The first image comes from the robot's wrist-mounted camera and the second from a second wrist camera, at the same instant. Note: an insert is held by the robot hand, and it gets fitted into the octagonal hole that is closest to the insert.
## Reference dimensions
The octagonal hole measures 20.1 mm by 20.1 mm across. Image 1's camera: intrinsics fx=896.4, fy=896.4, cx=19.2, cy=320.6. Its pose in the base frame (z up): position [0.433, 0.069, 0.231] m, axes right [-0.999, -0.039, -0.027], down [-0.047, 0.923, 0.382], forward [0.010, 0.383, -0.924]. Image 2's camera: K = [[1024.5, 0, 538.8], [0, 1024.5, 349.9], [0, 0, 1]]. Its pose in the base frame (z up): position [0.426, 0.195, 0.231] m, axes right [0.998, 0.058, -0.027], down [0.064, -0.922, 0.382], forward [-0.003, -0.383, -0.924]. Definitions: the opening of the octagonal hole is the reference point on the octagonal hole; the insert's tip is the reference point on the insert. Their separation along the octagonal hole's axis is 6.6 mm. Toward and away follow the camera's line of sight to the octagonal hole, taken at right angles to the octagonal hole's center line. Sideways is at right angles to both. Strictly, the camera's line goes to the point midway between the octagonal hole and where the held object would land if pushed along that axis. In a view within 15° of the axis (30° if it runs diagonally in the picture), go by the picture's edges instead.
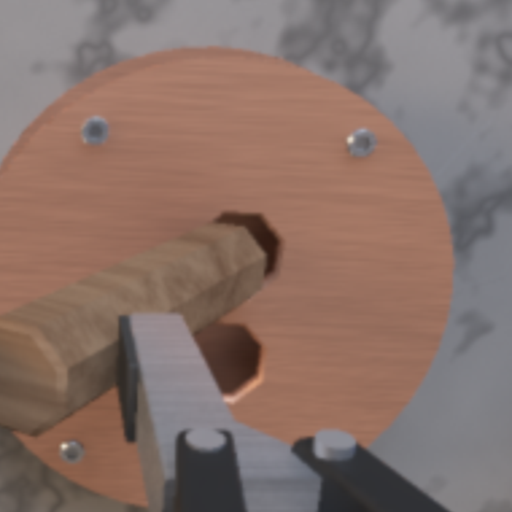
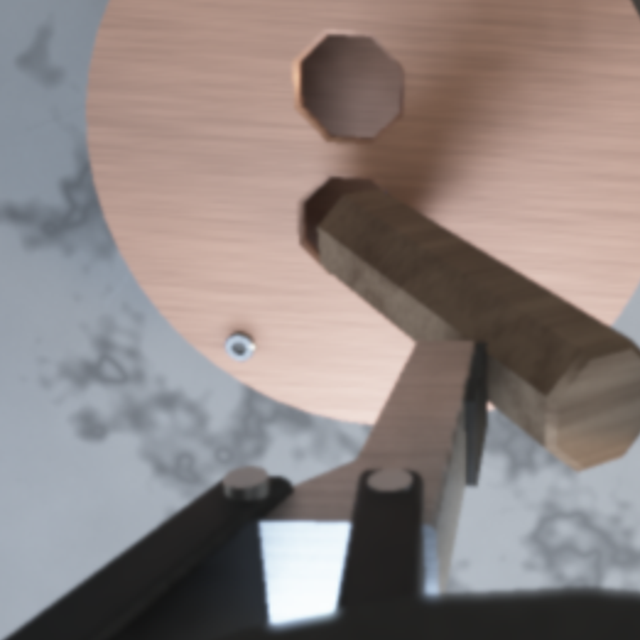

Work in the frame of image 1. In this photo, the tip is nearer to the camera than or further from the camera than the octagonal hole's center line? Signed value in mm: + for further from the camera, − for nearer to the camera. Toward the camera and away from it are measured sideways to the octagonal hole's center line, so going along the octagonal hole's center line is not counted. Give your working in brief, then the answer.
Image 1: tip at (226, 264), octagonal hole at (236, 256)
Image 2: tip at (362, 236), octagonal hole at (350, 226)
Let g be the gap along the axis, d the offset away from image 1's camera, and s the offset to the right in image 1
s ≈ -2.9 mm
In image 1 it looks 0.3 mm out along the axis: 0.37 g + 0.93 d + 0.02 s = 0.3
In image 2 it looks 0.3 mm out along the axis: 0.33 g - 0.32 d + 0.89 s = 0.3
Solving: g = 6.6 mm, d = -2.2 mm
Answer: -2.2

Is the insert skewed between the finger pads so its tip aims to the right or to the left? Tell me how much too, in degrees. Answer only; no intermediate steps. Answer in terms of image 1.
Right, 34 degrees

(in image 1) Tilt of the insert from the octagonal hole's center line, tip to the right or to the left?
Right
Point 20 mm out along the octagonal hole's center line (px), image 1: (254, 285)
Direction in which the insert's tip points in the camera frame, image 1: [0.58, -0.27, 0.77]
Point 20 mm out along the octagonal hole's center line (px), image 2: (329, 254)
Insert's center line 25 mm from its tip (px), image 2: (417, 275)
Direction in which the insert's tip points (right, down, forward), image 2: [-0.54, -0.37, 0.76]
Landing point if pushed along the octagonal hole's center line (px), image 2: (368, 228)
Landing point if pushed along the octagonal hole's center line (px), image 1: (221, 255)
